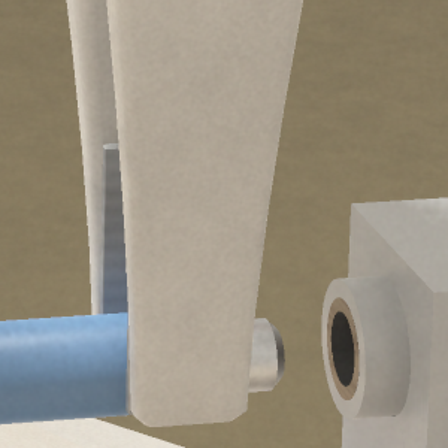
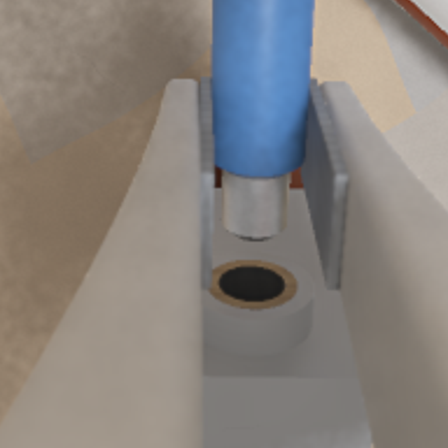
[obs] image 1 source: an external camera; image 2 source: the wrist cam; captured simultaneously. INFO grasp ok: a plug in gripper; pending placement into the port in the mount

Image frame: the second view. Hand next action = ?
It's lined up and straight, so guide it straight in.

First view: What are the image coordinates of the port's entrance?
(343, 348)

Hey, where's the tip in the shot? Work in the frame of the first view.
(277, 353)

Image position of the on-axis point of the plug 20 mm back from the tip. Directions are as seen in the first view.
(153, 362)

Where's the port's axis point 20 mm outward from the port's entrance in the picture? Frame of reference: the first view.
(219, 357)

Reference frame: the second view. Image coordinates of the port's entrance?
(251, 283)

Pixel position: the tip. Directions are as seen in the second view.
(253, 229)

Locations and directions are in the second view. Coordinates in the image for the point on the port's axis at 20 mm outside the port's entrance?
(256, 181)

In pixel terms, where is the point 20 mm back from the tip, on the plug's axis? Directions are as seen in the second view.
(258, 122)

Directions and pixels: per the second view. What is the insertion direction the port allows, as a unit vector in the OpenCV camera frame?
[-0.02, 0.93, 0.38]

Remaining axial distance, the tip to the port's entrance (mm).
10.7 mm

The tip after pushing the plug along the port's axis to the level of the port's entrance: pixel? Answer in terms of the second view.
(251, 283)

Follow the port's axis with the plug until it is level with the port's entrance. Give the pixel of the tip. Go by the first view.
(343, 349)
